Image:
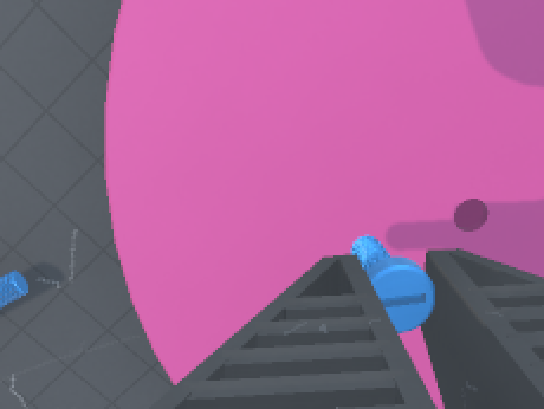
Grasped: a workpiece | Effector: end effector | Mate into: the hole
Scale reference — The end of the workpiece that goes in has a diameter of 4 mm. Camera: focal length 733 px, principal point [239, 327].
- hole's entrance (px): [470, 215]
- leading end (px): [366, 250]
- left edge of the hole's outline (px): [454, 215]
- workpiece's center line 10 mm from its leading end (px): [382, 274]
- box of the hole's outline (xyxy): [454, 198, 487, 231]
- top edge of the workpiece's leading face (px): [367, 234]
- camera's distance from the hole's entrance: 10.3 cm
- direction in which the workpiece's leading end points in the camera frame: [-0.02, -0.38, 0.93]
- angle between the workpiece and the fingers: 14°
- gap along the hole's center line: 5 mm
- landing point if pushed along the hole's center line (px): [358, 236]
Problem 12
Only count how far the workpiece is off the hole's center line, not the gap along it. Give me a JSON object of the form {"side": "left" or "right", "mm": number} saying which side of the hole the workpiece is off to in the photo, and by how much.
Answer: {"side": "left", "mm": 15}
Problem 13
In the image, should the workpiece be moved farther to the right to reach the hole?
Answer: Yes
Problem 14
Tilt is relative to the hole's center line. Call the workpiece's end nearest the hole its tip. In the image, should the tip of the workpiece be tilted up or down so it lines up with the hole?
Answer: up
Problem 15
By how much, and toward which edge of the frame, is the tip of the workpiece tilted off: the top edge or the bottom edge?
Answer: 4° toward the bottom edge
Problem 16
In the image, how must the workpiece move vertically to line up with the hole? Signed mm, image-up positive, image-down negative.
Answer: +3 mm
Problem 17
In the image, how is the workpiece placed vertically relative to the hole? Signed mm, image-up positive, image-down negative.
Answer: -3 mm
